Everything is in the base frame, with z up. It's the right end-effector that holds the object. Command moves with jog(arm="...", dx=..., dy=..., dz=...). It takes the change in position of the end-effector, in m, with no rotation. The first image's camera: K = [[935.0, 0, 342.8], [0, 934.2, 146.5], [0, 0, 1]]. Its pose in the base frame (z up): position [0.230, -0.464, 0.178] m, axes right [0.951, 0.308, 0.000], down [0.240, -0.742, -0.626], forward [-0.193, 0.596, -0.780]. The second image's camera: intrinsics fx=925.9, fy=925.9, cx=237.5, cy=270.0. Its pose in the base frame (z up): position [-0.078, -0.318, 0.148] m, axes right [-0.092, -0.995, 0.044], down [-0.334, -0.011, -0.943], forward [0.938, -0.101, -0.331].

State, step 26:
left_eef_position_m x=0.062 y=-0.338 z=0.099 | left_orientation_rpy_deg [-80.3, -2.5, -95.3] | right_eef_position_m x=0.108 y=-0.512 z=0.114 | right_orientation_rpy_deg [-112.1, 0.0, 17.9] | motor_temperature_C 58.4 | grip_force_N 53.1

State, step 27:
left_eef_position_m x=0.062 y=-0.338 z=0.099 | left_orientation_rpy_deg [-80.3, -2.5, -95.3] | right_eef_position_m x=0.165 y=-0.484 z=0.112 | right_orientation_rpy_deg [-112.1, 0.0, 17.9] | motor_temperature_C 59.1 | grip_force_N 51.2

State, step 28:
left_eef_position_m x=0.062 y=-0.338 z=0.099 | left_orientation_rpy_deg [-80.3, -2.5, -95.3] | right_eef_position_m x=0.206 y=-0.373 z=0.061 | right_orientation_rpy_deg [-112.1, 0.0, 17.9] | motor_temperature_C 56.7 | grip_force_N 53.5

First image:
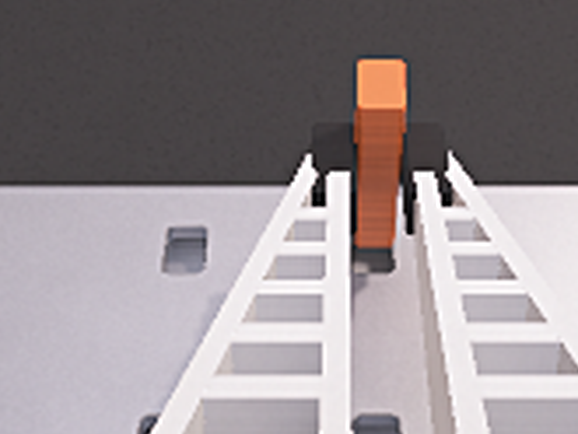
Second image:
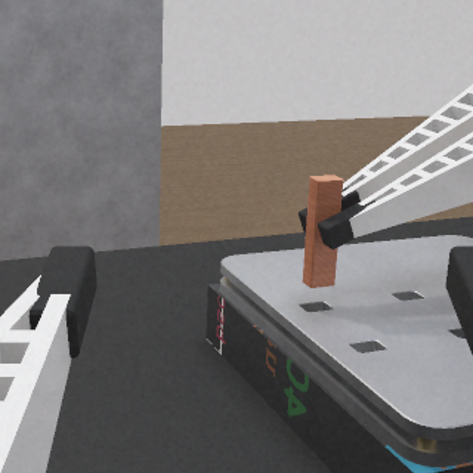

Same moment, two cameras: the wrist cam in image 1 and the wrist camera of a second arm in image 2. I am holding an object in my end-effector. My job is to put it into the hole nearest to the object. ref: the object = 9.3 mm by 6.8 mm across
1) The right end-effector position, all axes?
x=0.206 y=-0.373 z=0.061
